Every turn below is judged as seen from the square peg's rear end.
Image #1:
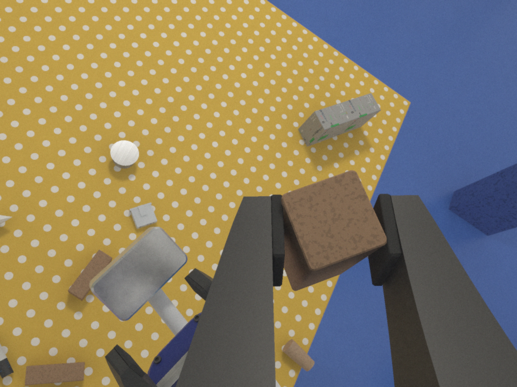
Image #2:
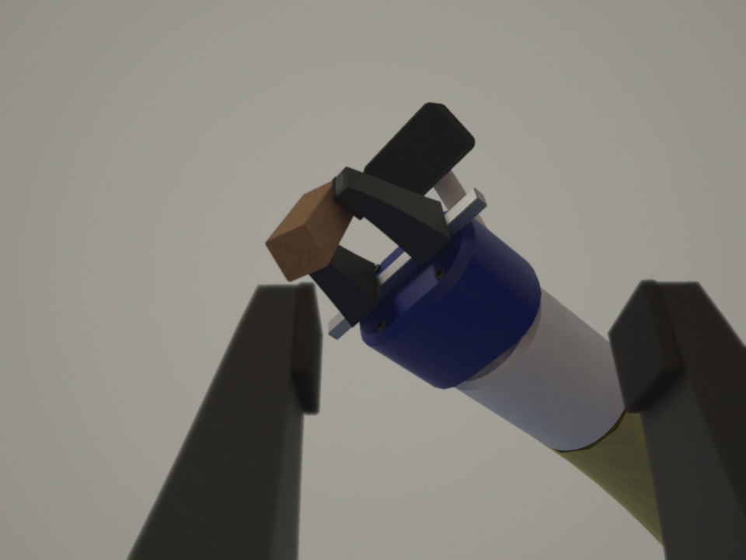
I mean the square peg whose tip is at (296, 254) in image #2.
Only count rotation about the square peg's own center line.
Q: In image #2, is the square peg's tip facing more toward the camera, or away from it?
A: toward
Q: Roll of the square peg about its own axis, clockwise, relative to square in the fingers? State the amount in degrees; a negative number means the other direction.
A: -20
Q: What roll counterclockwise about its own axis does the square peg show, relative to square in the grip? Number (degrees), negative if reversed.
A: 20
